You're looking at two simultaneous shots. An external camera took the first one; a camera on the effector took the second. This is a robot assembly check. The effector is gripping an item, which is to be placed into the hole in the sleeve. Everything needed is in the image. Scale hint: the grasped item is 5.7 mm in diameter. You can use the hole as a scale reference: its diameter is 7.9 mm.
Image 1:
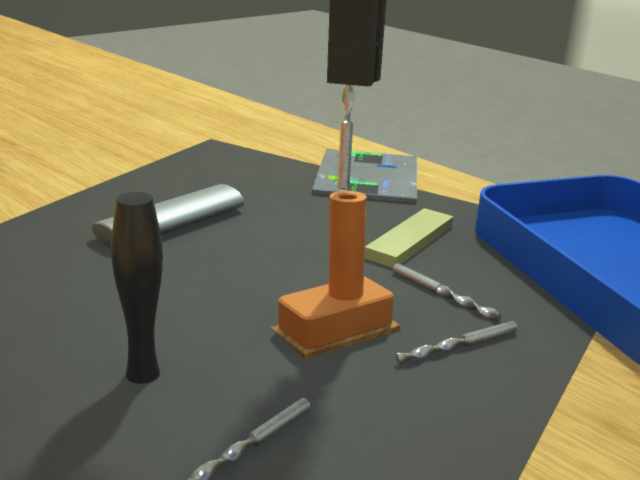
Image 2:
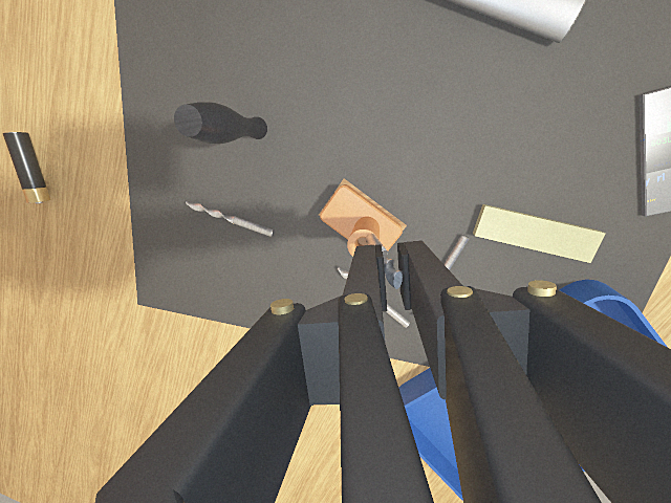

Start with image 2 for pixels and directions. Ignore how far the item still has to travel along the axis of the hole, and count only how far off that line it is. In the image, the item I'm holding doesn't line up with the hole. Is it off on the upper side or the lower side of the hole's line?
upper

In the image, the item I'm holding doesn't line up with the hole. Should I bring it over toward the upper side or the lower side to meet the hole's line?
lower

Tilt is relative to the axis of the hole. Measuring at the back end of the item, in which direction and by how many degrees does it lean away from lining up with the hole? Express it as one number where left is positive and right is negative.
-9°

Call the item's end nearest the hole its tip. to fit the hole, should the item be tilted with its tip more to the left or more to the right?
right

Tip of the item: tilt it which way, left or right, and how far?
9° to the right

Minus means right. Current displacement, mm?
-4 mm

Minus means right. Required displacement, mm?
4 mm
